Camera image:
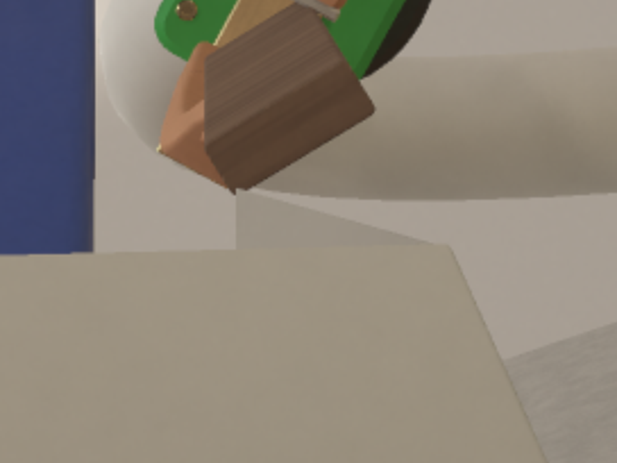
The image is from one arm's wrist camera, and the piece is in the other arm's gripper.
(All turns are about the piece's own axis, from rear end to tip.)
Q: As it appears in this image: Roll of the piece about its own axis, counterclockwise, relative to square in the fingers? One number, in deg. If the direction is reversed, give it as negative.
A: -30
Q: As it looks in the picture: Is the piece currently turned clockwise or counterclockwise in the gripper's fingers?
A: Clockwise
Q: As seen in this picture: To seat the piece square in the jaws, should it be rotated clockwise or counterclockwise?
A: Counterclockwise
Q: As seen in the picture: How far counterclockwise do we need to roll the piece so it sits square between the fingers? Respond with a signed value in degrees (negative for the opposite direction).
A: +30
